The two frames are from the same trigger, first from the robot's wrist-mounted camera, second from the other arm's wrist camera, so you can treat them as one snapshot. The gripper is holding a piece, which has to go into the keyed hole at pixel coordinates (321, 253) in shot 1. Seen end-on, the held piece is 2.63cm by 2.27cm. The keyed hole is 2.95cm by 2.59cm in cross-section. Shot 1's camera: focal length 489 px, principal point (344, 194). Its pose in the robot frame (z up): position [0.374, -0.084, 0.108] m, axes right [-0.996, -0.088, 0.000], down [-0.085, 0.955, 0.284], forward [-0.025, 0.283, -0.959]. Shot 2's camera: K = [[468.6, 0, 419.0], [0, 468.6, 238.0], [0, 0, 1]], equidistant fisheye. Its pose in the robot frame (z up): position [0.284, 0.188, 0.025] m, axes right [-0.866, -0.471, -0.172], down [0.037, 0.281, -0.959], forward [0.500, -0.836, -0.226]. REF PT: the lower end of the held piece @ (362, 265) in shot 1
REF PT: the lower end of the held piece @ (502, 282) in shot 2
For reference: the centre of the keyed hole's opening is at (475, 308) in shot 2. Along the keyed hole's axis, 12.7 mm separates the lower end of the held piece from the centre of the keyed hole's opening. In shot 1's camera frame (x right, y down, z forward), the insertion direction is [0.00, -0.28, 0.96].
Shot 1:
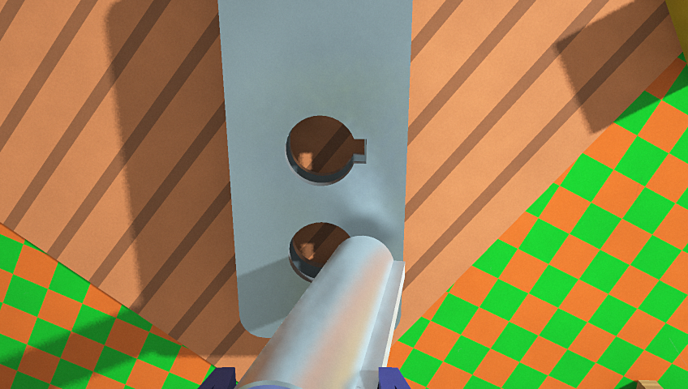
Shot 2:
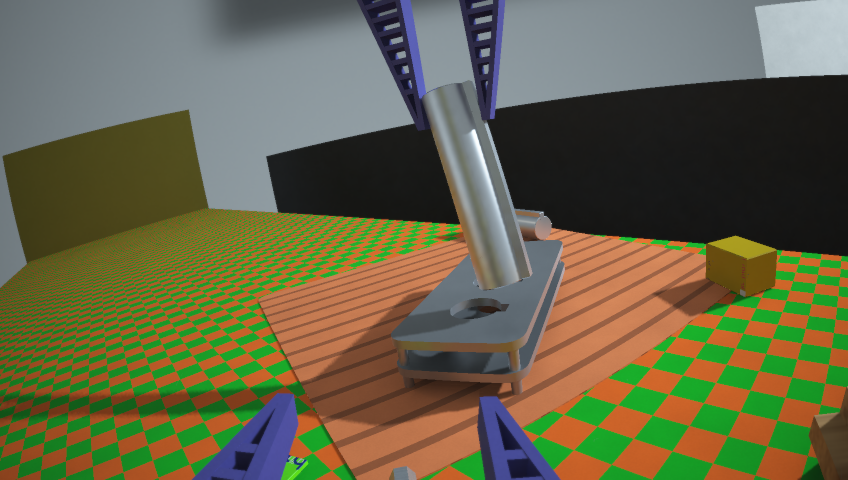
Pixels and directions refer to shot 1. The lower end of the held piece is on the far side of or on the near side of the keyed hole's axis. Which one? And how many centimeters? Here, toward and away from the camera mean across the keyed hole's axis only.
Near side, 0.1 cm
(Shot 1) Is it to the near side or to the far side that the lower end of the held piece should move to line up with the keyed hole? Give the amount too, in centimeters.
Far side, 0.1 cm
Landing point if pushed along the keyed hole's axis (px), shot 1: (361, 251)
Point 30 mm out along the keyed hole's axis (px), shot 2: (466, 250)
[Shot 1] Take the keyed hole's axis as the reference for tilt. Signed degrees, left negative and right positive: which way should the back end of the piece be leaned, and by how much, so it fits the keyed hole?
+10.9°
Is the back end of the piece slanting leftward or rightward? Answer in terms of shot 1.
It slants leftward.
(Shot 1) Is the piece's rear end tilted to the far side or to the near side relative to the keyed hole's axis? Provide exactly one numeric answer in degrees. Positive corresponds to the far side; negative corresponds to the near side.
-6.5
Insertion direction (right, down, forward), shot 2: [0.17, 0.96, 0.23]
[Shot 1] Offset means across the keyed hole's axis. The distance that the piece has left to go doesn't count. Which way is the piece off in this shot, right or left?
It's off to the right.
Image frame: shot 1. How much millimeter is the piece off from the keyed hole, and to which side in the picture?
15 mm to the right
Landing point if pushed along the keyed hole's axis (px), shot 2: (505, 306)
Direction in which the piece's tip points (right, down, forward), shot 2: [0.29, 0.96, 0.04]
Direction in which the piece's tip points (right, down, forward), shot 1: [0.19, -0.17, 0.97]
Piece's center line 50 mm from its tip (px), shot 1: (334, 325)
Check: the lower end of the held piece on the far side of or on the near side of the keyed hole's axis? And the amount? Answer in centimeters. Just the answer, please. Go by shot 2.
Near side, 0.4 cm
